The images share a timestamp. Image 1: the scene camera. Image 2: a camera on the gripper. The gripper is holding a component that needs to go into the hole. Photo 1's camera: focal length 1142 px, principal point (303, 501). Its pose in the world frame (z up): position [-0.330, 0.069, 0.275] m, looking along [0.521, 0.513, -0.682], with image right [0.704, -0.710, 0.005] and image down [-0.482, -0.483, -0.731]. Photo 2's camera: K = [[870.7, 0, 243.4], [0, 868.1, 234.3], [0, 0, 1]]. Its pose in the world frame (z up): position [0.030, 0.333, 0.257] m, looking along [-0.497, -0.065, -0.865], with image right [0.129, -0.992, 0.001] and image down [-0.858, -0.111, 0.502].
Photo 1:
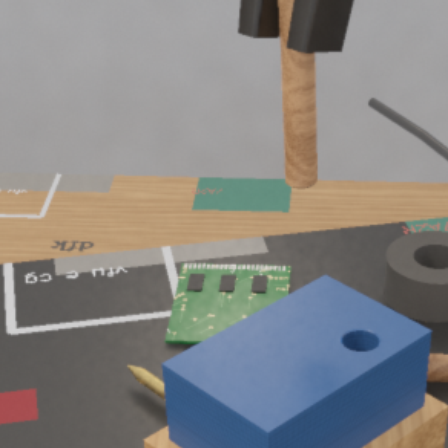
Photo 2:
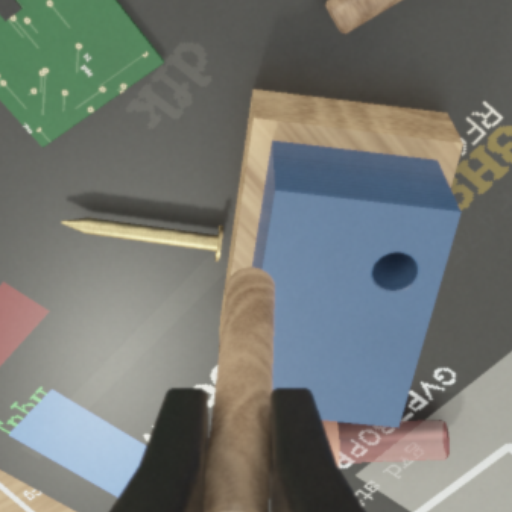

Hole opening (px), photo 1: (360, 339)
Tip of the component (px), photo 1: (301, 182)
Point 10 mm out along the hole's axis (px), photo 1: (361, 314)
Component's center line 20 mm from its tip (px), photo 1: (299, 124)
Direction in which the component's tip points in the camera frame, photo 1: [0.02, 0.76, 0.65]
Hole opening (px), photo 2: (395, 272)
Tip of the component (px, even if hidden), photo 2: (251, 285)
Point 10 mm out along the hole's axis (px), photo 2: (401, 292)
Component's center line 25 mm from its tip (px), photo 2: (246, 352)
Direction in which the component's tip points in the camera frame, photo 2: [0.05, -0.49, 0.87]
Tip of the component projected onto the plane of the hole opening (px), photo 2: (250, 210)
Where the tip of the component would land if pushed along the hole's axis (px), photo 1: (301, 275)
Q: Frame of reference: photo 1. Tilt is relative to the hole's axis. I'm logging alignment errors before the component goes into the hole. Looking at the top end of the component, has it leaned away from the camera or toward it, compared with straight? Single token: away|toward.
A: away
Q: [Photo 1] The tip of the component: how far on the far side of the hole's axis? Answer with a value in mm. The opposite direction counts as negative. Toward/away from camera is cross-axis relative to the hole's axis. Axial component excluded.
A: 39
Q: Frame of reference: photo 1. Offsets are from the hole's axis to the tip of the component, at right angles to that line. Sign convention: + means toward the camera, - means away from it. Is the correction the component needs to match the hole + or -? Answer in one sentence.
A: The correction is +.
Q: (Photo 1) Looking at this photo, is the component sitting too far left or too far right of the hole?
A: It's sitting too far left.
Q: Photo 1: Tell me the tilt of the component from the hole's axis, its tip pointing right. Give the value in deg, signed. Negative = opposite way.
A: 2
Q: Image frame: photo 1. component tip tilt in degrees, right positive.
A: 2
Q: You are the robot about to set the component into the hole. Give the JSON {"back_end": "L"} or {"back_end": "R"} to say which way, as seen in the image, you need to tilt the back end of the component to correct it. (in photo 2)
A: {"back_end": "R"}
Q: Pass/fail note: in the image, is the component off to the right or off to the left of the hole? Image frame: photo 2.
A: Off to the left
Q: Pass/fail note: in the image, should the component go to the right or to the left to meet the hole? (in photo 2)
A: To the right
